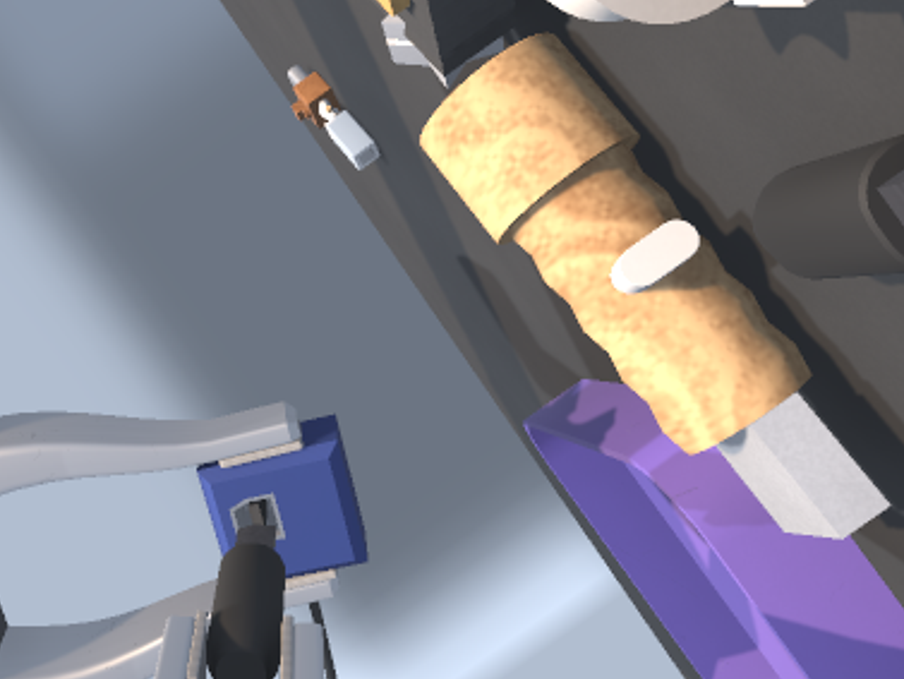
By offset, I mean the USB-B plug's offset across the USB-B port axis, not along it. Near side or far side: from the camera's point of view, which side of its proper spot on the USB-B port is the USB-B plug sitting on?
Near side
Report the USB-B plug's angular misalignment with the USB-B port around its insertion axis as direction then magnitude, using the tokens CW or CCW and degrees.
CW 17
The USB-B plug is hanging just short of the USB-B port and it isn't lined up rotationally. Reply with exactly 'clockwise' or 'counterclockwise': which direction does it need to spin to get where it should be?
counterclockwise
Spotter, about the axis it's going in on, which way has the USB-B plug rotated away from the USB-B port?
Clockwise
